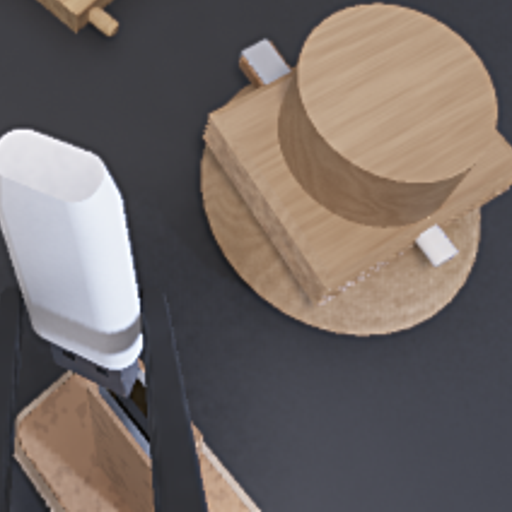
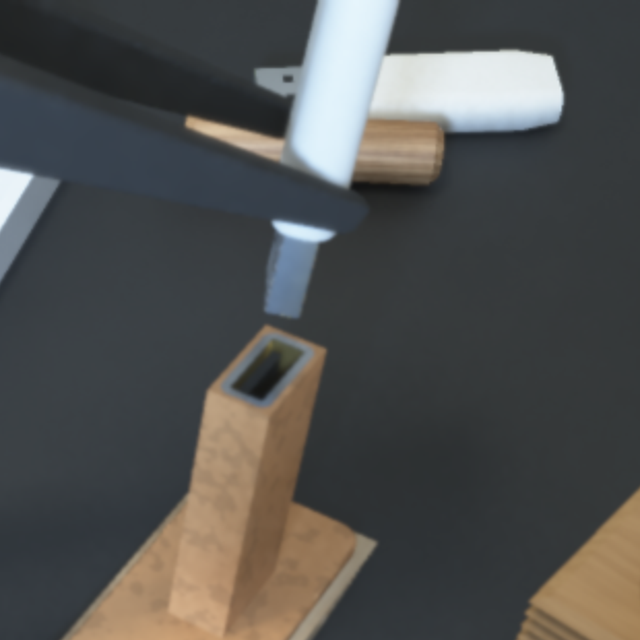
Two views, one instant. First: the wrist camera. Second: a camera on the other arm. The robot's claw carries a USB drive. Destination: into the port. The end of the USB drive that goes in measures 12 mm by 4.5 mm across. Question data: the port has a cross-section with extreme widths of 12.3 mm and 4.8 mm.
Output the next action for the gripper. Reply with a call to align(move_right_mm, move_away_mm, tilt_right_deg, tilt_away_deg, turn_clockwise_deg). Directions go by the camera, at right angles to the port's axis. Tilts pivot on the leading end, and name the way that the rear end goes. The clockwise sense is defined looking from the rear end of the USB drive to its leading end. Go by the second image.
align(0.0, -7.6, -2, -6, 24)
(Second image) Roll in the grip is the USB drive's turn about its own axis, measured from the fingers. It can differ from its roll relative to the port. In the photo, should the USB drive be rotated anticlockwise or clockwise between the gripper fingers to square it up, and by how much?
It should be rotated 28° anticlockwise between the fingers.
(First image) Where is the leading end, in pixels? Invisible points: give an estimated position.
(97, 366)
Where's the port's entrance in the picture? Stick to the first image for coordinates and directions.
(143, 410)
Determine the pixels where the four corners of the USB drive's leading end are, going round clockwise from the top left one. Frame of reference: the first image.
(68, 335), (140, 369), (127, 399), (53, 363)
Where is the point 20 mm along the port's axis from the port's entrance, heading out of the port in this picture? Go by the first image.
(141, 361)
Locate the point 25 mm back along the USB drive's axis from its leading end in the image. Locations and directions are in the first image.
(75, 280)
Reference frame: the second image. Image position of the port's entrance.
(267, 369)
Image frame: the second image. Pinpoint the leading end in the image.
(283, 291)
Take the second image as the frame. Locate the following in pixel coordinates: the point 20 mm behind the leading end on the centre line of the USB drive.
(319, 151)
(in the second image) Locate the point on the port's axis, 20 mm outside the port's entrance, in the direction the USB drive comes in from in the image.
(294, 241)
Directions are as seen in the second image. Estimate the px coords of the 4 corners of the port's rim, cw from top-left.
(272, 338), (306, 351), (262, 402), (228, 388)
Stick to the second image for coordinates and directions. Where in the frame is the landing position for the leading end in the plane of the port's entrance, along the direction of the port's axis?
(274, 333)
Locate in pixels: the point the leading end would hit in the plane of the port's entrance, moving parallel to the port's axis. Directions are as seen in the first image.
(98, 382)
